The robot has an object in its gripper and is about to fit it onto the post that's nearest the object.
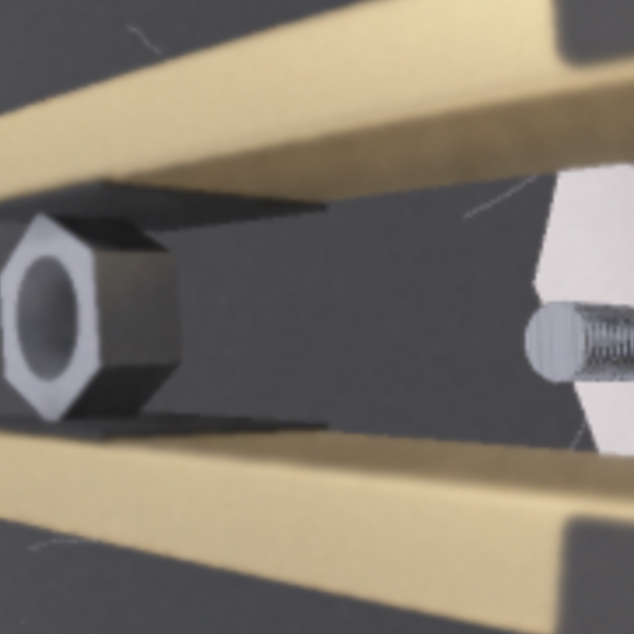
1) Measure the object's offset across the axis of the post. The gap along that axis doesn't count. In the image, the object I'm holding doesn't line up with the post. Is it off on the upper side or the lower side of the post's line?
upper

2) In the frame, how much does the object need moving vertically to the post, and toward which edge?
1.2 mm, toward the bottom edge

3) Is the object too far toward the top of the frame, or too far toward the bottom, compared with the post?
Too far toward the top

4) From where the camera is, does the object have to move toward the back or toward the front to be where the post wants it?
front
